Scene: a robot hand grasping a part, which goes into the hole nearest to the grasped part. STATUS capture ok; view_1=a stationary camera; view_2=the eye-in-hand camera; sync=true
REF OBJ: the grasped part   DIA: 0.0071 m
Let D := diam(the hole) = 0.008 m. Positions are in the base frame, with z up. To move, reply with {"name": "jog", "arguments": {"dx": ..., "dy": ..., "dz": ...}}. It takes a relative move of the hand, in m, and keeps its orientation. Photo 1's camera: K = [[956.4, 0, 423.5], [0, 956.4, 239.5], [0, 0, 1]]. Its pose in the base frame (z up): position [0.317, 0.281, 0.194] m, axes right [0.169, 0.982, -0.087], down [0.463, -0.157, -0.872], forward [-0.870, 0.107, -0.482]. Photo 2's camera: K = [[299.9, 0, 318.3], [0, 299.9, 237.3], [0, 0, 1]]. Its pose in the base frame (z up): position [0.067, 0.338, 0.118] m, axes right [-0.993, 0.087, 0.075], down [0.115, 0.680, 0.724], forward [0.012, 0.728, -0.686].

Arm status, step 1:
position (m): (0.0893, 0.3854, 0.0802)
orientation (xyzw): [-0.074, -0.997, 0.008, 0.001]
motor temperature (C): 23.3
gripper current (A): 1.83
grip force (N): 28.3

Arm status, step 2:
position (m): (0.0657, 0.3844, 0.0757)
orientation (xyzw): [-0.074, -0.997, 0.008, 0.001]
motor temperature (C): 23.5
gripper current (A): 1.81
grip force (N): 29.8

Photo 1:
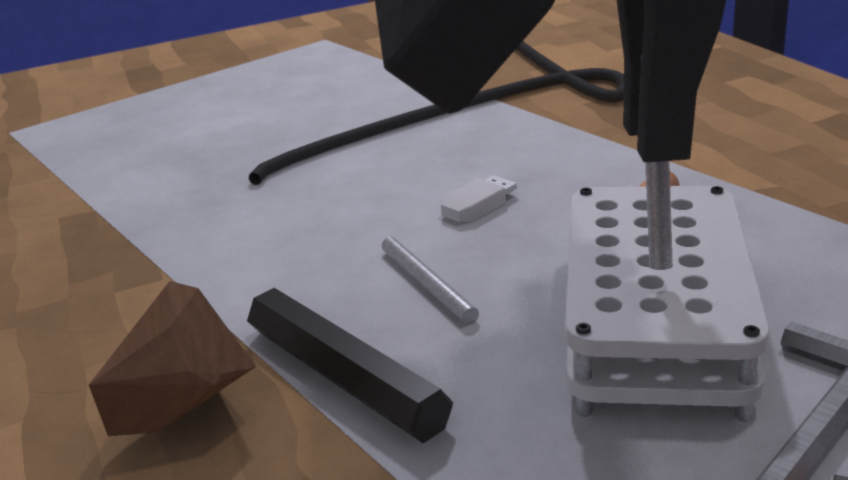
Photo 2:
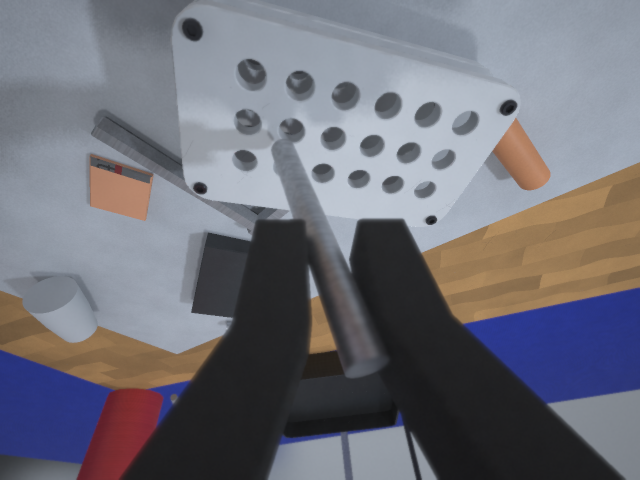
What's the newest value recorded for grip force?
29.8 N
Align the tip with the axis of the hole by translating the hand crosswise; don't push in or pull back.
{"name": "jog", "arguments": {"dx": -0.0029, "dy": -0.0018, "dz": 0.0000}}
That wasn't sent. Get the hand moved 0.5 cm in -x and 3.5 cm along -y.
{"name": "jog", "arguments": {"dx": -0.0050, "dy": -0.0350, "dz": 0.0000}}
